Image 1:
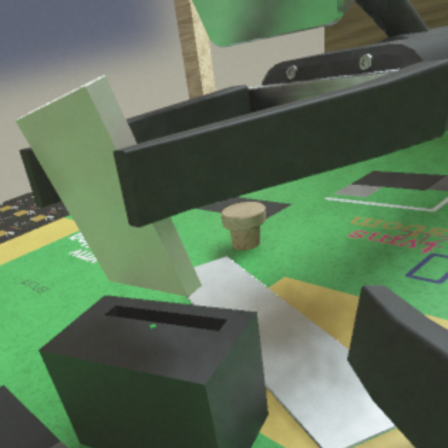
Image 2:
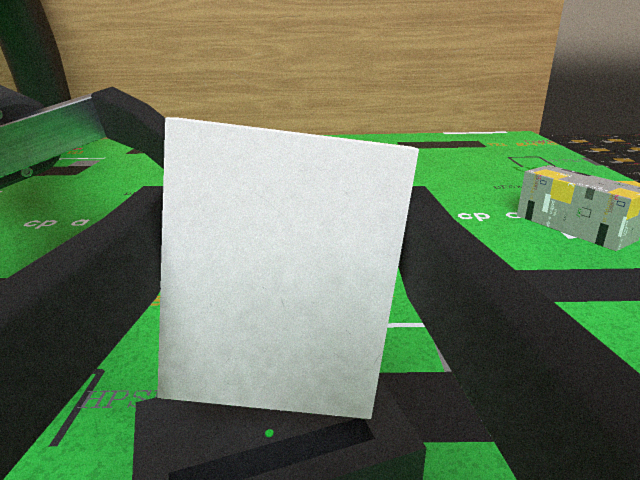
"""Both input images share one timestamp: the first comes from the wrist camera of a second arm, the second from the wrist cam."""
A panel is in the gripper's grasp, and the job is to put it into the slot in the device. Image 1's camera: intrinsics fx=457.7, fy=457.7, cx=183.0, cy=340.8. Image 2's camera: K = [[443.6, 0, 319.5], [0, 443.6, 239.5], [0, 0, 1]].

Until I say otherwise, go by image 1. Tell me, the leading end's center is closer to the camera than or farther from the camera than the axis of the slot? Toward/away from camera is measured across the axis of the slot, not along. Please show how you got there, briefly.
Image 1: leading end at (150, 283), slot at (162, 317)
Image 2: leading end at (266, 400), slot at (275, 455)
Let g be the gap along the axis, d the offset away from image 1's camera, and s the offset to the right in image 1
s ≈ -1.1 mm
In image 1 it looks 11.8 mm out along the axis: 0.87 g + 0.5 d = 11.8
In image 2 it looks 11.2 mm out along the axis: 0.63 g - 0.52 d - 0.57 s = 11.2
Solving: g = 14.9 mm, d = -2.3 mm
Final answer: closer

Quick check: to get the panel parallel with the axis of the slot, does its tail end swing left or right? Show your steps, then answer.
Leading end at (150, 283)
50 mm back along its center line: (71, 134)
If it were straight, that would be at (109, 121)
The difference has a component of 40.2 px left
At about 3.66 px/mm, that's 40.2 / 3.66 = 11.0 mm
Its tail end leans asin(11.0 / 50) = 13° that way, so its leading end points right
Final answer: right

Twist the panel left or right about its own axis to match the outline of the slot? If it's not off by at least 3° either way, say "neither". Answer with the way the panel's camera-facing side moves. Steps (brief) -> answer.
Across its leading end, its midline runs from (144, 288) to (157, 278)
Matched to the slot, that would run from (146, 288) to (155, 278)
So it's rolled about 19° left
Final answer: right
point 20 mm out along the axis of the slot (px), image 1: (149, 266)
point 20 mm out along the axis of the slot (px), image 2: (269, 390)
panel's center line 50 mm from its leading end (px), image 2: (289, 179)
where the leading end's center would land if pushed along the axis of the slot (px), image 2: (271, 447)
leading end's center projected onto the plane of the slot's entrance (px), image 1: (160, 320)
